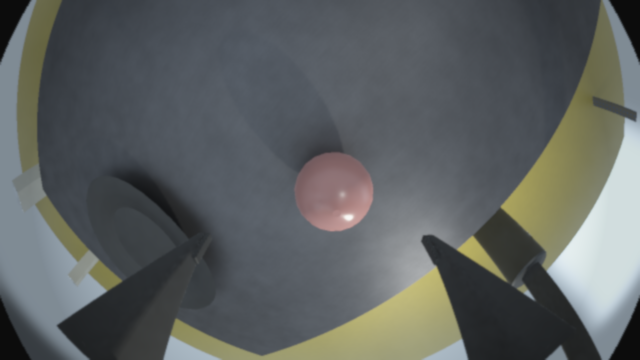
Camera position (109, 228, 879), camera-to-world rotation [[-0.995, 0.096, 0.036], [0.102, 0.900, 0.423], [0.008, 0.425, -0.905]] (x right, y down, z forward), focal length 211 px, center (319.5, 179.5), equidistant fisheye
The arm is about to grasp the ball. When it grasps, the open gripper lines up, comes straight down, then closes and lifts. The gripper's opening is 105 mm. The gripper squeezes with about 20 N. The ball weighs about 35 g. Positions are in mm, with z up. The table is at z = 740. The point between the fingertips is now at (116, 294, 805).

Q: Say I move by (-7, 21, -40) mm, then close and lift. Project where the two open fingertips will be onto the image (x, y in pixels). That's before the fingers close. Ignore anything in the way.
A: (253, 222) and (403, 222)

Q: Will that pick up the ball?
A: No.
